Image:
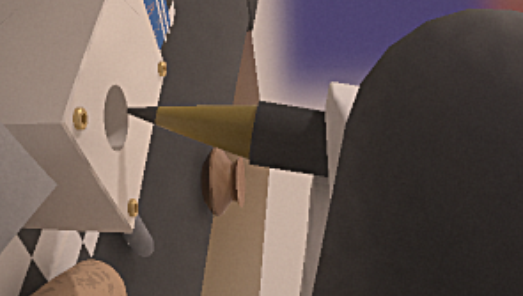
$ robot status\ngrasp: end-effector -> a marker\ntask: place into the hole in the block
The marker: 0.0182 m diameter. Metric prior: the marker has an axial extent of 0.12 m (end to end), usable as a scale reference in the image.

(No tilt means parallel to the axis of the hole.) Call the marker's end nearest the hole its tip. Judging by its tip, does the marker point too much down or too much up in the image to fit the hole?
up
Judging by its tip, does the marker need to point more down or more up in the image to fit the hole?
down
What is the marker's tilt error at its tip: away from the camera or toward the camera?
The tip is off by 4° toward the camera.
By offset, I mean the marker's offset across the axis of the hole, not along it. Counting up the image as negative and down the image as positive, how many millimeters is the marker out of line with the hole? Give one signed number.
-2 mm
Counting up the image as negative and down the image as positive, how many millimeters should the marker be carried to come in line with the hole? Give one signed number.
+2 mm
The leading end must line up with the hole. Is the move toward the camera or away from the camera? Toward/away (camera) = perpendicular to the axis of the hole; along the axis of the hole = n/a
toward
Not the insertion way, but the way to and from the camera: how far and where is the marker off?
5 mm too far from the camera
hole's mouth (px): (116, 118)
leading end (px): (127, 110)
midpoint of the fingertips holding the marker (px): (355, 145)
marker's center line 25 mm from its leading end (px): (211, 125)
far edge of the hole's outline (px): (128, 117)
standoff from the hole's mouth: 0.2 cm
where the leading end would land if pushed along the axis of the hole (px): (122, 110)
